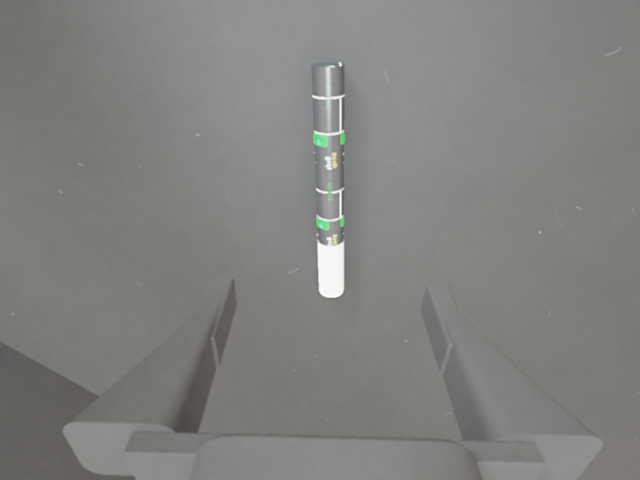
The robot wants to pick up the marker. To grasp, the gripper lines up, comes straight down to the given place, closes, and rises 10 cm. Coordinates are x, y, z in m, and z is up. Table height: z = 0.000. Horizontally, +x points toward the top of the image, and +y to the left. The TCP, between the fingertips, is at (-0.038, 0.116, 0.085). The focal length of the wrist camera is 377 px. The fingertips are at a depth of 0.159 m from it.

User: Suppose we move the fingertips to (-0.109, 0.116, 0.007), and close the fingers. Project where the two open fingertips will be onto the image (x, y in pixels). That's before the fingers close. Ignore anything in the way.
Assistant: (270, 298) and (383, 301)

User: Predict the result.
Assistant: The fingers miss it, and close on air.

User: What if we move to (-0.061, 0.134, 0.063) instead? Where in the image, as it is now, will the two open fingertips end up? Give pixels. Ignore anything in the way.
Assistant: (214, 298) and (371, 303)

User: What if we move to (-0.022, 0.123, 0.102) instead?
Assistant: (202, 289) and (419, 296)

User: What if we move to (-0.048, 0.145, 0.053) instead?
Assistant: (193, 267) and (349, 272)

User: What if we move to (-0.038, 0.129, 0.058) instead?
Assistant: (220, 255) and (384, 260)
